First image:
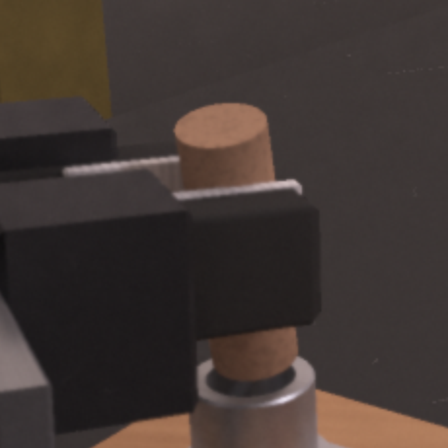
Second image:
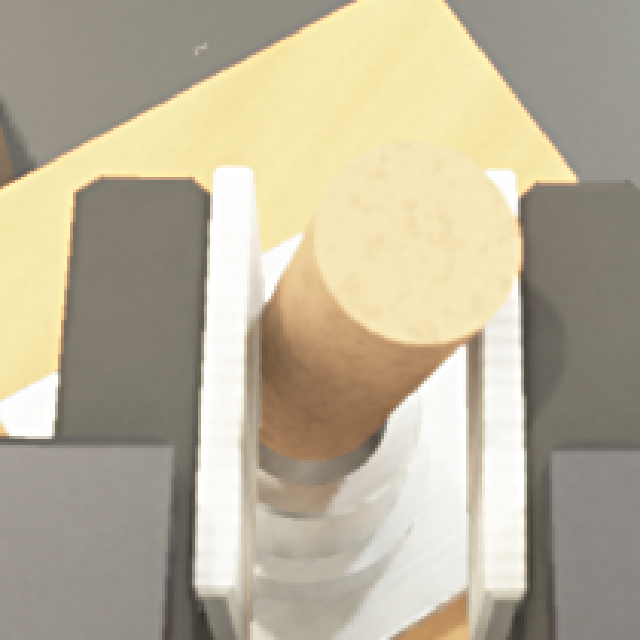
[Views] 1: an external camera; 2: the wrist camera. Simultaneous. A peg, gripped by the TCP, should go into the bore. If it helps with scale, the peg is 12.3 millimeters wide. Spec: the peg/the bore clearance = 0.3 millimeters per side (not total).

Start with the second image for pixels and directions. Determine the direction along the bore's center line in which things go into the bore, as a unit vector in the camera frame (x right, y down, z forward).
[-0.08, 0.37, 0.92]

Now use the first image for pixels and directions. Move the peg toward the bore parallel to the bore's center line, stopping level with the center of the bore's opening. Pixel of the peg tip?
[256, 375]

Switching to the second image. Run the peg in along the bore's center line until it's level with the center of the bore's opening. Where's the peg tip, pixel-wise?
[309, 397]

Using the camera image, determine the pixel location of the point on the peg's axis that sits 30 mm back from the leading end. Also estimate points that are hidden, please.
[390, 279]

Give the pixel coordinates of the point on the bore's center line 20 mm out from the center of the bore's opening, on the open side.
[319, 316]

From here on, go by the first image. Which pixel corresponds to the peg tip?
[255, 355]

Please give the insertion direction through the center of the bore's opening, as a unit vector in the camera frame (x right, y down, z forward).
[-0.01, 0.94, 0.35]

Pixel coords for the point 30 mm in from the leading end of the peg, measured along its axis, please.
[228, 176]

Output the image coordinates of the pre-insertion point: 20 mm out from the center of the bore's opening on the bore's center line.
[242, 248]

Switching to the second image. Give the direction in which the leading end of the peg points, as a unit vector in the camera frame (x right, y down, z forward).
[-0.21, 0.26, 0.94]

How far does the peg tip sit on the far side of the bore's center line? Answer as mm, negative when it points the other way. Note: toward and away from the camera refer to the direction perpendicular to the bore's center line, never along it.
0.8

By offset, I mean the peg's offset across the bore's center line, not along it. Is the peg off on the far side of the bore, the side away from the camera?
Yes

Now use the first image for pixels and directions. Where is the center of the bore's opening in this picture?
[250, 376]

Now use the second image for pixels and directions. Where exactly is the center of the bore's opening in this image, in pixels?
[308, 407]

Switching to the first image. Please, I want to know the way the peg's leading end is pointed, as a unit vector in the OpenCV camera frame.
[0.03, 0.86, 0.50]

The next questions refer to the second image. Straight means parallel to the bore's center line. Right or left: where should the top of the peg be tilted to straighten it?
left

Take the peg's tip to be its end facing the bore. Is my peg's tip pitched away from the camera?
Yes.

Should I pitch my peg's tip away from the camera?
No.

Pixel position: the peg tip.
[310, 384]
